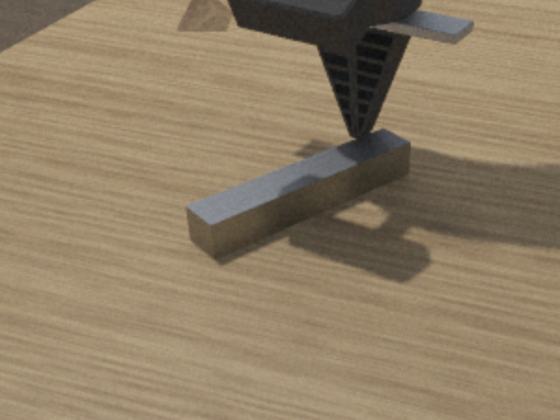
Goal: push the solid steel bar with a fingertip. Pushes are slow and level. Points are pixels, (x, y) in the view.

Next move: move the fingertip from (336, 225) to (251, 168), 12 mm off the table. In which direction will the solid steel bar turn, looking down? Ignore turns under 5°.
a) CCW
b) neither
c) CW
c
